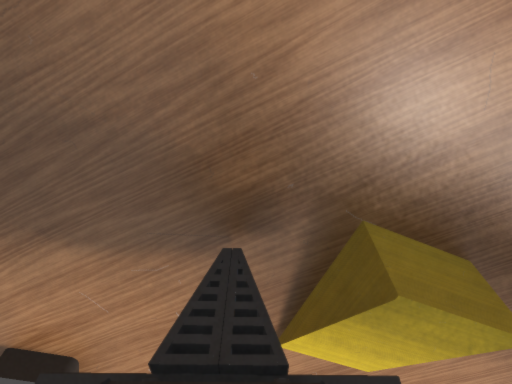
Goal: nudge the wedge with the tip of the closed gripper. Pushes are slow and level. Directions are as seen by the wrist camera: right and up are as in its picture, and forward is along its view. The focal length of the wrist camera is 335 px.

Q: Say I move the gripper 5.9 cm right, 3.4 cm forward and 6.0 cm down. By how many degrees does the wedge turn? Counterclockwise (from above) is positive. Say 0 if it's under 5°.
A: 37

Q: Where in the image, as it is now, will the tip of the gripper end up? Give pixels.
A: (347, 356)
